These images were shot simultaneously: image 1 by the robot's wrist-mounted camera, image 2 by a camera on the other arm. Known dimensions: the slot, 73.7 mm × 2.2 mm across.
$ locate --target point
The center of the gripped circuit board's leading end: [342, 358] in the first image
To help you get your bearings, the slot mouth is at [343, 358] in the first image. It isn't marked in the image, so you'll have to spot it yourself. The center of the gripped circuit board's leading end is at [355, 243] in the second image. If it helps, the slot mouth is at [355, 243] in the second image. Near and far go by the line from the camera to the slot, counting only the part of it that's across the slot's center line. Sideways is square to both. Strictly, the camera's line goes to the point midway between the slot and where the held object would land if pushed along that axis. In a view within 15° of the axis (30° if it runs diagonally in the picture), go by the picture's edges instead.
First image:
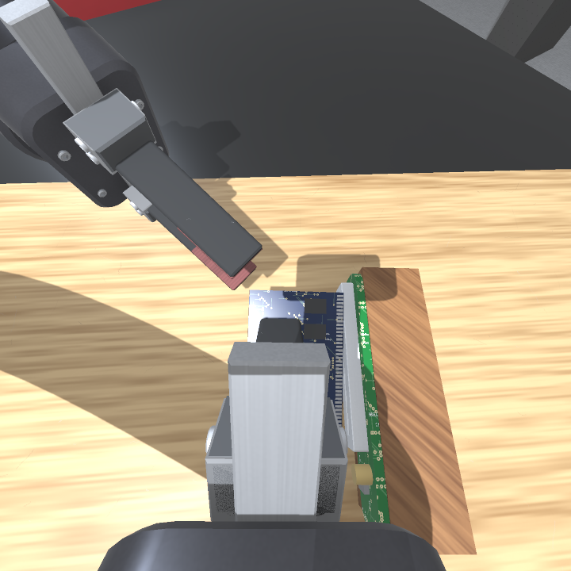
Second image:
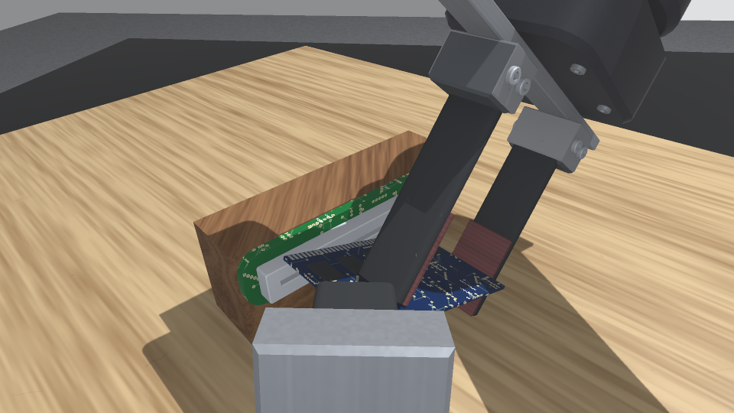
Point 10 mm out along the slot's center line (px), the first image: [325, 358]
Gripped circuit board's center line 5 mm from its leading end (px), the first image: [333, 358]
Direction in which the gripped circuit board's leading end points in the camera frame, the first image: [1.00, 0.03, 0.02]
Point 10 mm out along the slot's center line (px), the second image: [370, 254]
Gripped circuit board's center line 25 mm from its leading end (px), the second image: [395, 271]
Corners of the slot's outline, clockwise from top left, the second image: [283, 280], [414, 208], [414, 212], [284, 284]
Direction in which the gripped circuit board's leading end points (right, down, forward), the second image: [-0.65, -0.39, 0.65]
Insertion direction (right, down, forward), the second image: [-0.65, -0.39, 0.65]
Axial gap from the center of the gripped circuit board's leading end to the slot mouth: 0.4 mm
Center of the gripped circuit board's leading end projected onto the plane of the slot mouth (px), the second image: [355, 243]
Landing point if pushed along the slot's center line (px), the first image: [343, 358]
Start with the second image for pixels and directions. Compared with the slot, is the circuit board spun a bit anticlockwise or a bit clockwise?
clockwise
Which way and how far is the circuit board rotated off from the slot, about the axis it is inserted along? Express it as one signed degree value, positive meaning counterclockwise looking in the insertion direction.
-18°
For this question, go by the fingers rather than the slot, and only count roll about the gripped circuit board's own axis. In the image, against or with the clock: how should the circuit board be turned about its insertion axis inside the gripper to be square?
with the clock
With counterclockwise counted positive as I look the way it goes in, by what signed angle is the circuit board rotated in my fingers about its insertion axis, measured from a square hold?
21°
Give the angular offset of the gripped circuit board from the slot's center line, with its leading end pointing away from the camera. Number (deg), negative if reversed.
0
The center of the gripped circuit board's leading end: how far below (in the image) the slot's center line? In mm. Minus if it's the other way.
-0.1
